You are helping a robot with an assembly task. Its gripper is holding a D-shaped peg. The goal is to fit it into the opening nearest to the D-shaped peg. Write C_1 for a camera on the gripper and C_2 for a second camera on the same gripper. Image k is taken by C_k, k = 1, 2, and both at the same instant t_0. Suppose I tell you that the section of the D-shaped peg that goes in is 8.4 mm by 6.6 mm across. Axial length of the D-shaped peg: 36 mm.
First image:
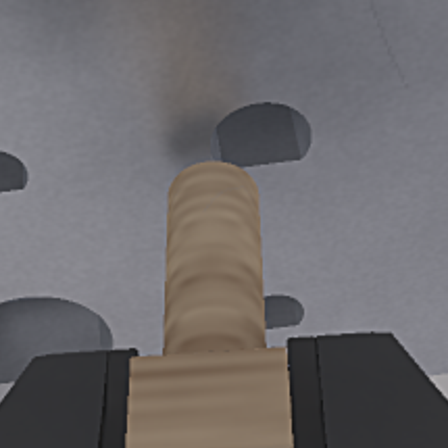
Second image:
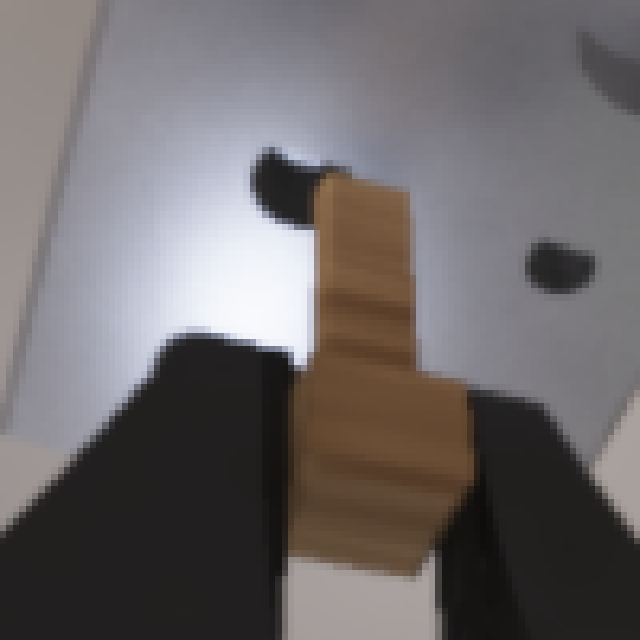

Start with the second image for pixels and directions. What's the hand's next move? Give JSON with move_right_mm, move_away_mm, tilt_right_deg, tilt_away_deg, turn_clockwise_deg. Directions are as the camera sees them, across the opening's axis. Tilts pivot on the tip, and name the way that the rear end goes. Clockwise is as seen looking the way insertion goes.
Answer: {"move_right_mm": -5.5, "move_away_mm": 1.6, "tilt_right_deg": -5, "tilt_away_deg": -6, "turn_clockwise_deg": 0}
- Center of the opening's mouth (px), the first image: x=261, y=141
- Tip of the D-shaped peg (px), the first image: x=213, y=197
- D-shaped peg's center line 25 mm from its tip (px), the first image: x=215, y=401
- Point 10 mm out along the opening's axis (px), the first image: x=276, y=217
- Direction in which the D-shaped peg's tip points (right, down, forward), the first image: [-0.02, -0.63, 0.78]
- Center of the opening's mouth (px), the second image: x=302, y=185
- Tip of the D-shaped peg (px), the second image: x=362, y=202
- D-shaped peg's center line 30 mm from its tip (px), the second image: x=365, y=464
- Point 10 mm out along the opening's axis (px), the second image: x=291, y=247
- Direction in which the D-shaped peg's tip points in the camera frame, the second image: [-0.02, -0.63, 0.78]
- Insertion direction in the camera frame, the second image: [0.05, -0.53, 0.85]
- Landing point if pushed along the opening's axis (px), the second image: x=364, y=179
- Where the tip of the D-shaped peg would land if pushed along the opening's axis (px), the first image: x=208, y=168
